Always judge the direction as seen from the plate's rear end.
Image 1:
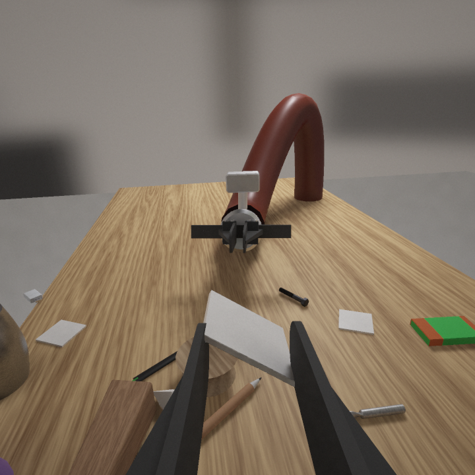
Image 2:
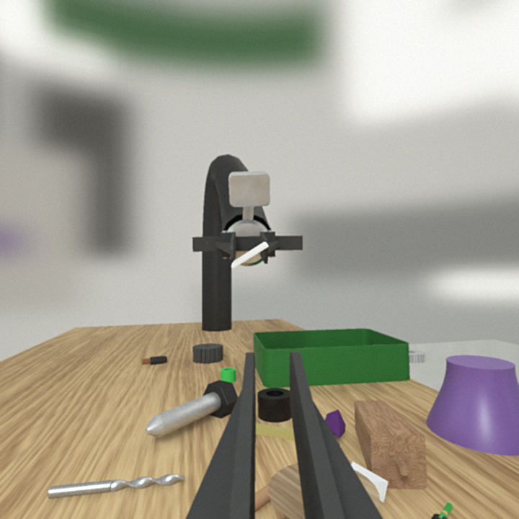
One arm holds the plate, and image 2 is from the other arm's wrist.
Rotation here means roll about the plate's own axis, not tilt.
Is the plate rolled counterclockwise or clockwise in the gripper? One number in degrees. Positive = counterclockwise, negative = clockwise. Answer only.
-31
